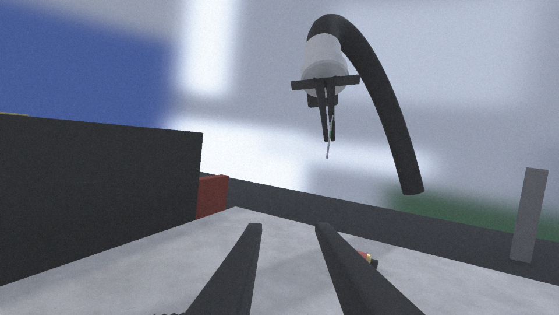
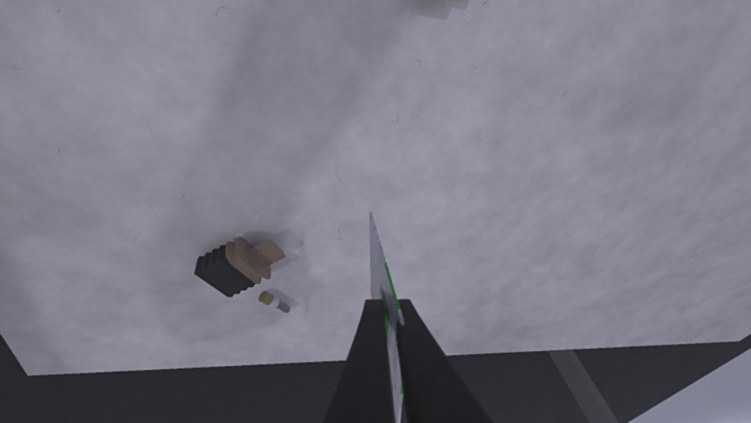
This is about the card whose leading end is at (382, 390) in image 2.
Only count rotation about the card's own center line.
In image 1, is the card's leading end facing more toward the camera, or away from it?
Toward
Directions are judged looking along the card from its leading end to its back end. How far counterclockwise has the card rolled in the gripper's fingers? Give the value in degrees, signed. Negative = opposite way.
-10.5
